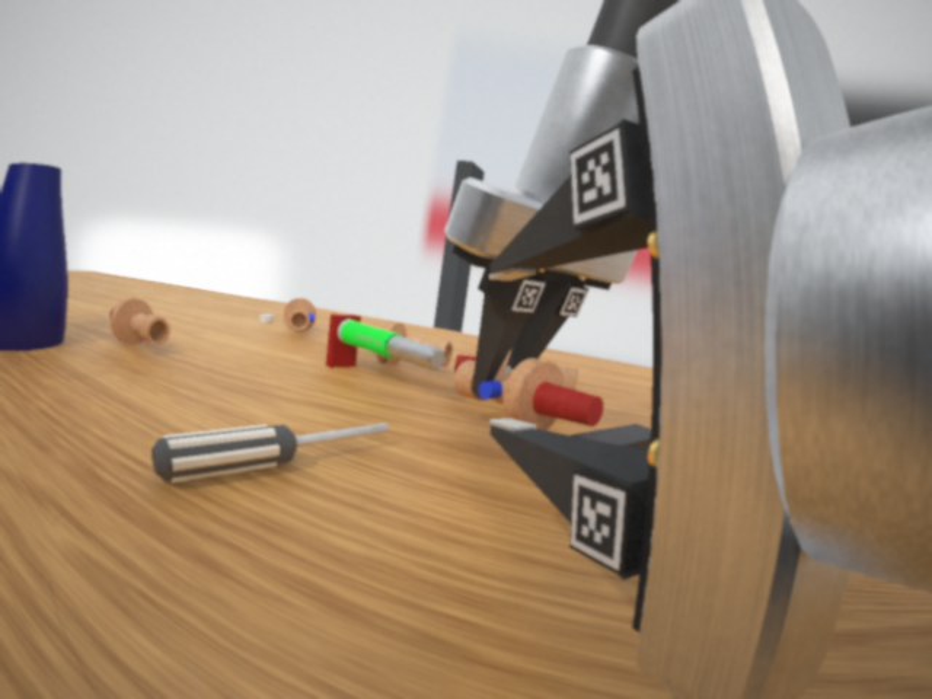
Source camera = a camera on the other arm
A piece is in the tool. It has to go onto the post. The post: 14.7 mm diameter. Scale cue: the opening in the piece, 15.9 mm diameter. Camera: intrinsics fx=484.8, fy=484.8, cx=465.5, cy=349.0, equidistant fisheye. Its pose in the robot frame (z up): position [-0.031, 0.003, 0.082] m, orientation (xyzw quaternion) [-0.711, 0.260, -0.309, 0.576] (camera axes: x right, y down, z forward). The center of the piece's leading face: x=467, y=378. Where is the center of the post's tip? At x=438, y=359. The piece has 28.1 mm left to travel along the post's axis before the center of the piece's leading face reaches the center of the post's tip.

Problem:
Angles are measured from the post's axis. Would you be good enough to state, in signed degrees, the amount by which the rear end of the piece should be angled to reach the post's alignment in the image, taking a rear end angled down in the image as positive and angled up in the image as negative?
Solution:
+2°

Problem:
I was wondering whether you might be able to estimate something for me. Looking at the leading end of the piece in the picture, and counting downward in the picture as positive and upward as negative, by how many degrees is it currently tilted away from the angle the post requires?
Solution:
+2°

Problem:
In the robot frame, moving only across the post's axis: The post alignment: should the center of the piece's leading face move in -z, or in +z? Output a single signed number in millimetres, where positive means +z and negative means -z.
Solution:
5

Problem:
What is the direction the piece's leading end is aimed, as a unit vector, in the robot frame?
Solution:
[0.09, 0.99, -0.07]

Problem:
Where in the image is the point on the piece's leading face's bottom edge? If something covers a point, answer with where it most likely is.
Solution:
x=462, y=395

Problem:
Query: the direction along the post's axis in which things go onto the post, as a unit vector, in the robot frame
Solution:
[0.00, 1.00, 0.00]

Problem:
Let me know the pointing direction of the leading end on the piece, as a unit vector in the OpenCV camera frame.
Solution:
[-0.67, -0.13, 0.73]

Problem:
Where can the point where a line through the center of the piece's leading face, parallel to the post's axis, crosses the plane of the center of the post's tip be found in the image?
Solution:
x=434, y=367

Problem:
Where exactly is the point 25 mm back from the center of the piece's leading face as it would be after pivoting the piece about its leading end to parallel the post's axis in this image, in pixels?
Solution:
x=500, y=389

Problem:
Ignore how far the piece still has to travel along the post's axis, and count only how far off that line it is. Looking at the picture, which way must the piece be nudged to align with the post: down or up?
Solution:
Up

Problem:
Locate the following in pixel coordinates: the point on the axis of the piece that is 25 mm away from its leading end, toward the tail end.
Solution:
x=498, y=386

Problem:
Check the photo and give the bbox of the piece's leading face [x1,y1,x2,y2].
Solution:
[453, 360, 480, 396]

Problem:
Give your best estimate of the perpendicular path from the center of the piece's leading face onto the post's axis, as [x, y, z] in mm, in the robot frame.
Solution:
[2.4, 0.0, 4.7]

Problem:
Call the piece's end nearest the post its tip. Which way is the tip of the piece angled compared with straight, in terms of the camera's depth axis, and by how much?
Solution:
Away from the camera, 6°

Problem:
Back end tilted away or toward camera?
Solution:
toward

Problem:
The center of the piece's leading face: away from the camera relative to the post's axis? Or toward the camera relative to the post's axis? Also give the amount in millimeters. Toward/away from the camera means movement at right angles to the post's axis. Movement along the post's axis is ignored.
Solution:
1 mm toward

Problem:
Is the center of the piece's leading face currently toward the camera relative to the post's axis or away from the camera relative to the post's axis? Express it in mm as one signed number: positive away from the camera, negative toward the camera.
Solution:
-1
